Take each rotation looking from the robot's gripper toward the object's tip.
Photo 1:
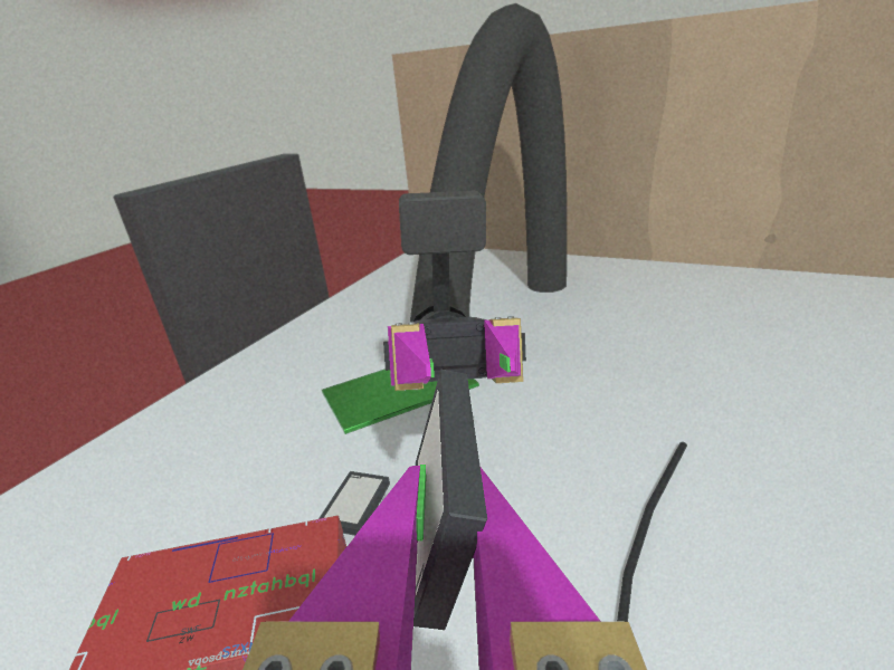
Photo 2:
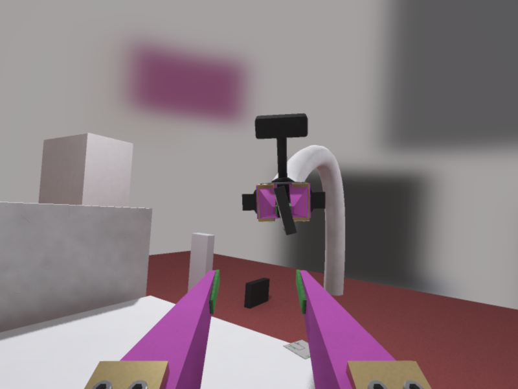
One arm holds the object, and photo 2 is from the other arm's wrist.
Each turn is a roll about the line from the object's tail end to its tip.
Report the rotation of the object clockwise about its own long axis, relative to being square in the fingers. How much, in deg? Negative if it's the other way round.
13.6
